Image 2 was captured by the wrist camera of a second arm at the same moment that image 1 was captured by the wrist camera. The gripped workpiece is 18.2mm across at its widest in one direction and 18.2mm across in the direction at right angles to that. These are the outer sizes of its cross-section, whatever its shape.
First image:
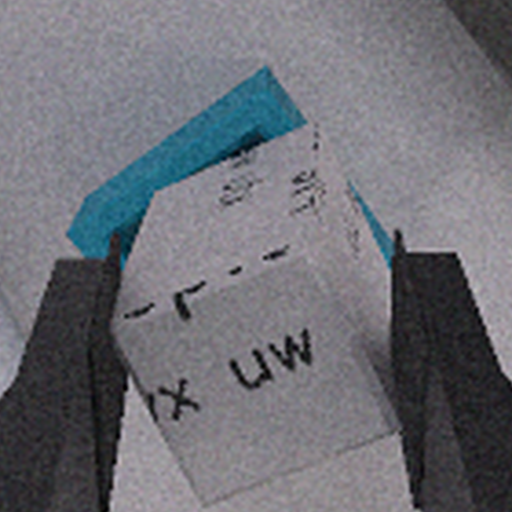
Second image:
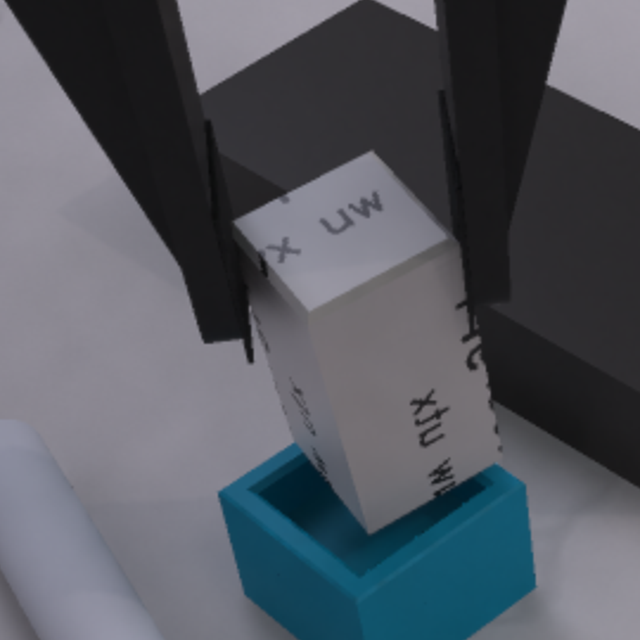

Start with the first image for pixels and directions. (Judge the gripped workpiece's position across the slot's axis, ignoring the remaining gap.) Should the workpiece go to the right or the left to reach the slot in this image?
The left

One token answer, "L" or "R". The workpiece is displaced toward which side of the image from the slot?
R

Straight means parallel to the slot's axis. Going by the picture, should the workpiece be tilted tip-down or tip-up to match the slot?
tip-down

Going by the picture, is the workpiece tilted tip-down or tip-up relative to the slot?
tip-up

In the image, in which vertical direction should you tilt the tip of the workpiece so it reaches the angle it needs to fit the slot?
Down

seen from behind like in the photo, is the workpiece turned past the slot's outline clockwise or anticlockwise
clockwise

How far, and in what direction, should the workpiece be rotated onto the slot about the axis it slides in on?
10.7 degrees counterclockwise

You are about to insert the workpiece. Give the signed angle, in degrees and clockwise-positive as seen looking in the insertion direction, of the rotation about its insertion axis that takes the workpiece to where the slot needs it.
-10.7°

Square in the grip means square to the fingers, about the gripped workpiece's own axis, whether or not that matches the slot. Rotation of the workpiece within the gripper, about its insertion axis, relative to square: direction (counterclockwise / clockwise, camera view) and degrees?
counterclockwise, 24.5°

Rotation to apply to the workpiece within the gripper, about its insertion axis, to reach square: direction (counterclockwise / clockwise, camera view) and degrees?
clockwise, 24.5°

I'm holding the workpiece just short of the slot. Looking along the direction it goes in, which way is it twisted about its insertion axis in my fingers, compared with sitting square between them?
Counterclockwise

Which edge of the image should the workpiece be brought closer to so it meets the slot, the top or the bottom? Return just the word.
bottom

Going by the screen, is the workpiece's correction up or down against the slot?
The correction is down on the screen.

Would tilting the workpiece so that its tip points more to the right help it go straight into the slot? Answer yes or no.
no
